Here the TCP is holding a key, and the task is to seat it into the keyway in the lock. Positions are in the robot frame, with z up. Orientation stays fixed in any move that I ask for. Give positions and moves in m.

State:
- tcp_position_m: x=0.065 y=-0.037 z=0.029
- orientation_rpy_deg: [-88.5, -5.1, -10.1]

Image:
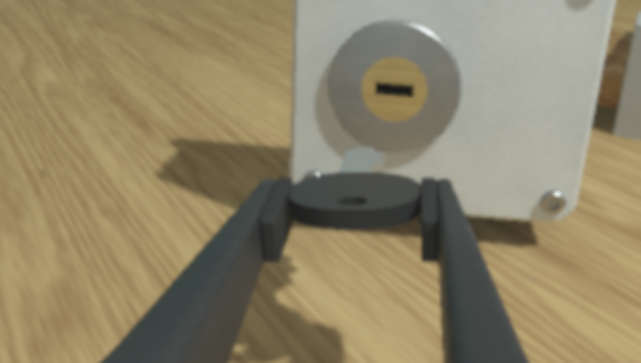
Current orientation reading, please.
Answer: [-88.5, -5.1, -10.1]
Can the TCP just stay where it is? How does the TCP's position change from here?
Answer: x=0.000 y=0.000 z=0.000
